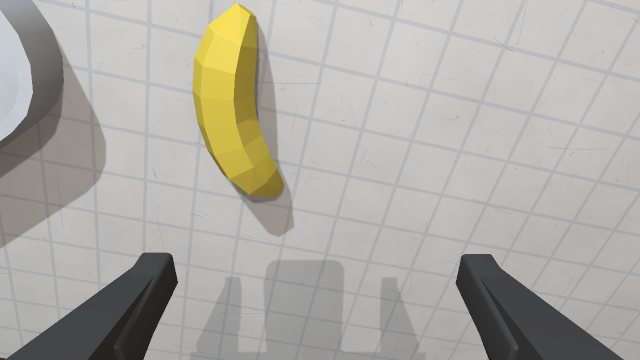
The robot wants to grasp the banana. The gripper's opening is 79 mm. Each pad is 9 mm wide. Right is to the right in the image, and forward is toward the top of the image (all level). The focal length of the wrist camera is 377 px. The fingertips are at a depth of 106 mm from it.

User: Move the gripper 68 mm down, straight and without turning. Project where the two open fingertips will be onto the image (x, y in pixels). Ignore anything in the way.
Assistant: (228, 167) and (406, 168)

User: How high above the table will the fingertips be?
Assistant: 57 mm

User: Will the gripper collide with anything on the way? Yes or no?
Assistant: No

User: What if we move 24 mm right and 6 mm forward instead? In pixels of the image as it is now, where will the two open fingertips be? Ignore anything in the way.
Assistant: (259, 249) and (548, 250)

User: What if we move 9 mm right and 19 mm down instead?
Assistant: (224, 229) and (466, 230)

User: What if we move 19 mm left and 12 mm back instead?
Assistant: (119, 301) and (388, 302)

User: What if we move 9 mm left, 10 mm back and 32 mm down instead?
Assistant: (185, 232) and (399, 233)

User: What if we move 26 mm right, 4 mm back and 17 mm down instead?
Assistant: (276, 243) and (518, 244)

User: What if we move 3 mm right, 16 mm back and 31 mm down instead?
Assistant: (219, 247) and (430, 248)

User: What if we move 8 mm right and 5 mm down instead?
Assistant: (207, 257) and (478, 258)
